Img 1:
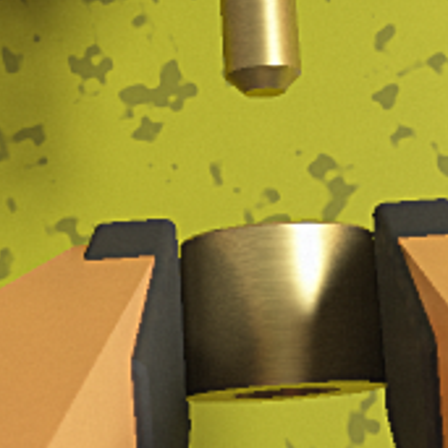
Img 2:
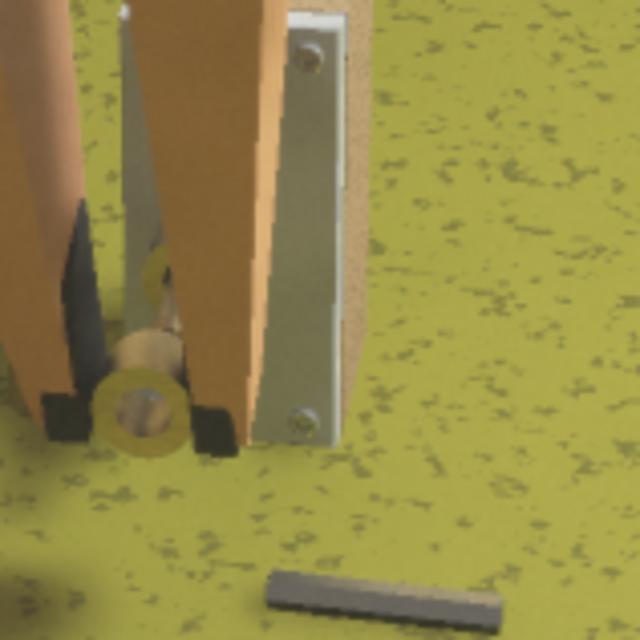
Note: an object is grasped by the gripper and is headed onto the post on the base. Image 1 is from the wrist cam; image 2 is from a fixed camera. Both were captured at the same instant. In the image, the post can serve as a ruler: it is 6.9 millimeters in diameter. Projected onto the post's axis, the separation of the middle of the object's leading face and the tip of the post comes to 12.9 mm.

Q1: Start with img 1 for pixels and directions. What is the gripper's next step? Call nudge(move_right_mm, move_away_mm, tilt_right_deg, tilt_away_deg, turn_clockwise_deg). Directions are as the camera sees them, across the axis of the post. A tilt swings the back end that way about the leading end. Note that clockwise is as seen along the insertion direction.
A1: nudge(-0.1, 0.2, 0, 0, 0)
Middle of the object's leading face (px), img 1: (276, 238)
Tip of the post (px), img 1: (264, 93)
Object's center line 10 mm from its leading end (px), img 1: (284, 358)
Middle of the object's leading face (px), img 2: (157, 374)
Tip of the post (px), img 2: (169, 337)
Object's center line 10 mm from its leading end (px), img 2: (146, 404)
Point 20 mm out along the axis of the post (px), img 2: (148, 396)
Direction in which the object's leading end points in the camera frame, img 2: [0.28, -0.40, 0.87]
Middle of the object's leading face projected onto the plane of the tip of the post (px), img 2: (170, 336)
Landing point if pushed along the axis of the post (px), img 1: (265, 92)
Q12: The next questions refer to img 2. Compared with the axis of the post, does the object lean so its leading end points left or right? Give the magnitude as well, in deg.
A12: 0°
